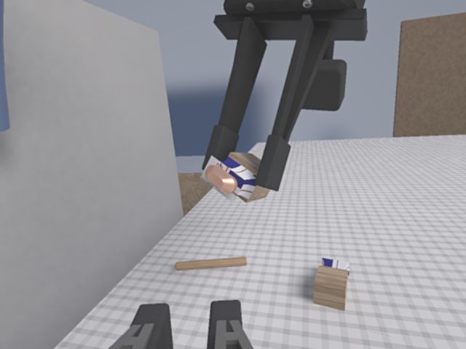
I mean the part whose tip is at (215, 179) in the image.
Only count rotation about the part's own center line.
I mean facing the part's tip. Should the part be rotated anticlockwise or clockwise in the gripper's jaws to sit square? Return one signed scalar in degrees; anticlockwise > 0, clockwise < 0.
19.5
